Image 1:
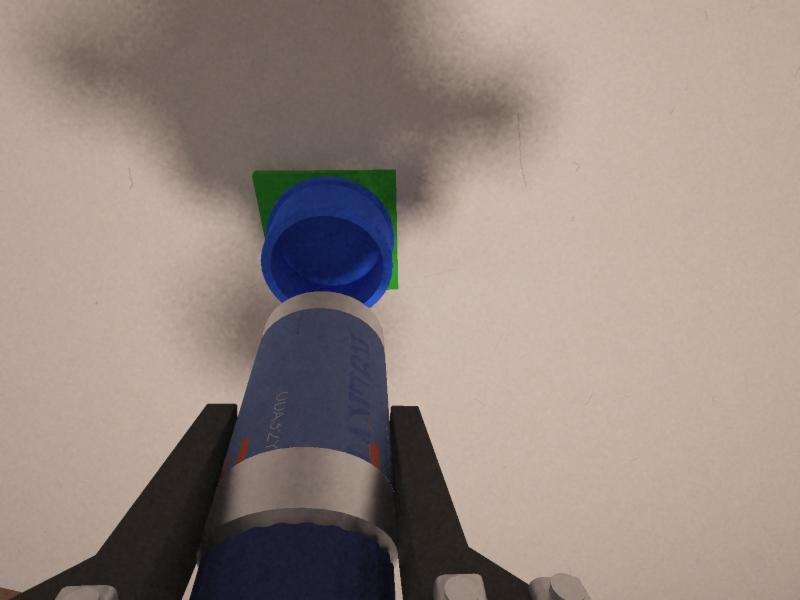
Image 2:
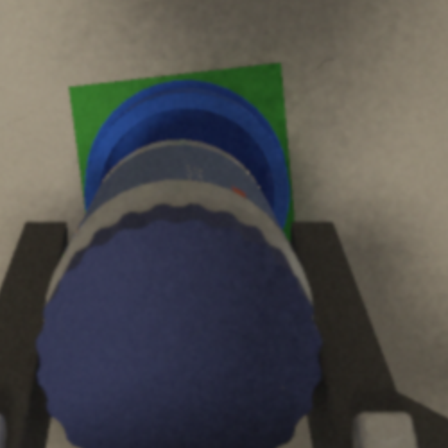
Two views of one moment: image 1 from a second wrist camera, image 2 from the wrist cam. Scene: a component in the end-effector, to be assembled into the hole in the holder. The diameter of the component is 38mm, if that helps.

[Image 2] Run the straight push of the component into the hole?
Yes. It's lined up and straight, so slide it straight in.
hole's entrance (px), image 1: (327, 268)
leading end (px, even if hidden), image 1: (325, 337)
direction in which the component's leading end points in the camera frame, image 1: [-0.07, -0.56, 0.83]
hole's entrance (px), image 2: (186, 196)
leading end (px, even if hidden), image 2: (179, 228)
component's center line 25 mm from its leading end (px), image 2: (179, 254)
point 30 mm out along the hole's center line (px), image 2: (187, 218)
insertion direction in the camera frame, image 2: [0.00, -0.20, 0.98]
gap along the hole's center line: 44.1 mm
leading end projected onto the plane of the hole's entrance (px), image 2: (179, 194)
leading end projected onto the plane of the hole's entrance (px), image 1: (332, 269)
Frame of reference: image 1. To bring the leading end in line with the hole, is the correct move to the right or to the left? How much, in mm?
1.9 mm left
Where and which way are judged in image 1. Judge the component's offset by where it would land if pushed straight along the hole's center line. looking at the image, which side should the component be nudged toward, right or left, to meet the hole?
left
